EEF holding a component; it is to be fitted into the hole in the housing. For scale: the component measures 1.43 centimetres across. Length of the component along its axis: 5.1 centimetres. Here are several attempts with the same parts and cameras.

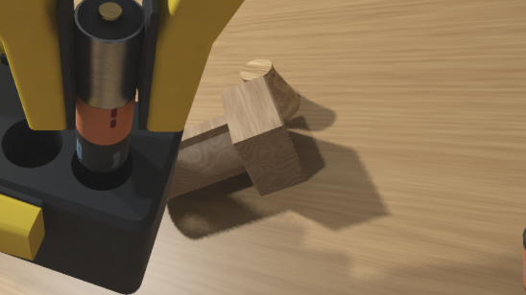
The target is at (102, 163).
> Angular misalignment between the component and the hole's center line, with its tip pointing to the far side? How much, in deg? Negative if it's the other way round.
2
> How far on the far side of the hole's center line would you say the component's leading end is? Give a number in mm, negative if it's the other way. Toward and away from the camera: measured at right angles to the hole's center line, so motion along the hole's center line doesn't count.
3.9
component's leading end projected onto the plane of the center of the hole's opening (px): (102, 151)

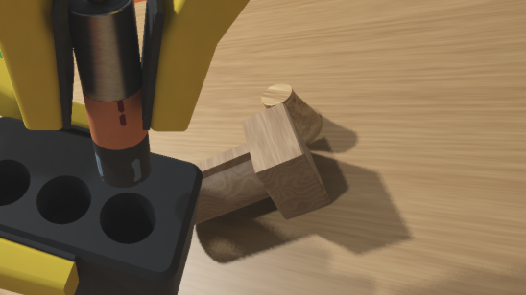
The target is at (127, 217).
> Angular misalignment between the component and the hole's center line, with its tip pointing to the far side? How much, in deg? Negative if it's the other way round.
-13
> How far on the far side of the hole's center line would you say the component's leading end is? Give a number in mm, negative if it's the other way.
3.6
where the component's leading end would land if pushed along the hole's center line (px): (127, 206)

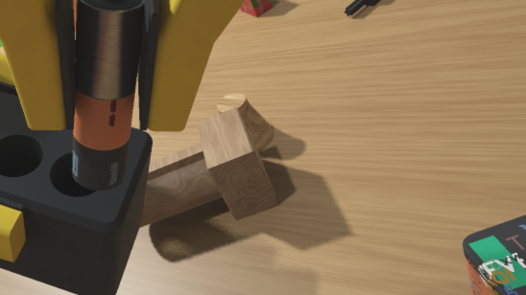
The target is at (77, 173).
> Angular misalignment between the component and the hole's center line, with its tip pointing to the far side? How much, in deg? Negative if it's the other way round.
-11
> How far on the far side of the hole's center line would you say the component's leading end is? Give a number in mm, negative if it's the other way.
-11.6
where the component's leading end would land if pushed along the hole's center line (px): (98, 205)

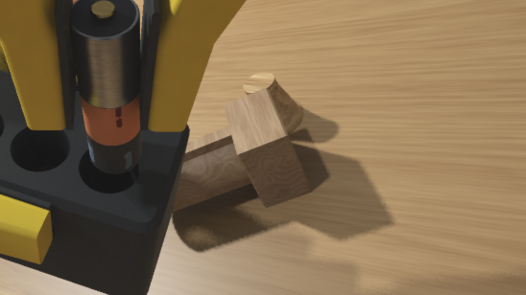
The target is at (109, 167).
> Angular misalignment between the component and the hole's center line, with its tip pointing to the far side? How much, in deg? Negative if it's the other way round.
3
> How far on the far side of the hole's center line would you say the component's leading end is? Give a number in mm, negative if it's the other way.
3.1
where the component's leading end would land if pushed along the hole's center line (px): (115, 158)

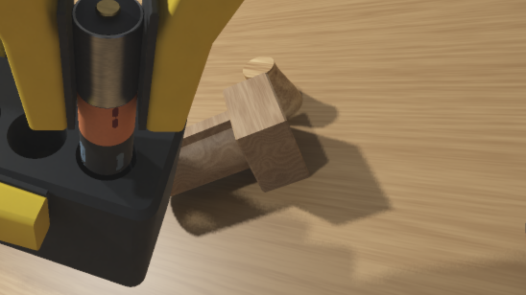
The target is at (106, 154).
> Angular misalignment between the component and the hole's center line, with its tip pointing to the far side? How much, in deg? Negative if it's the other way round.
0
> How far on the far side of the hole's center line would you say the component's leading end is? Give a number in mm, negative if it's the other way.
0.0
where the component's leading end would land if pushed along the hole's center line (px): (106, 154)

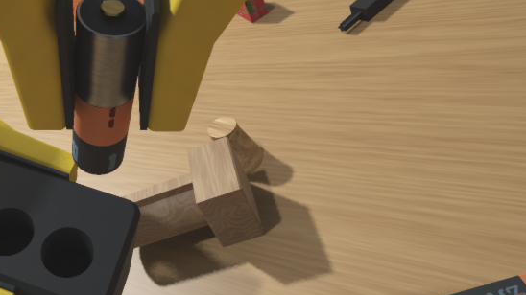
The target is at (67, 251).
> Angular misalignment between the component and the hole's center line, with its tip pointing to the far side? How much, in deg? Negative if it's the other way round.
0
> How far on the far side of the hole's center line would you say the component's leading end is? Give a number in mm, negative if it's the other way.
12.8
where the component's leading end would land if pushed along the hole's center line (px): (95, 214)
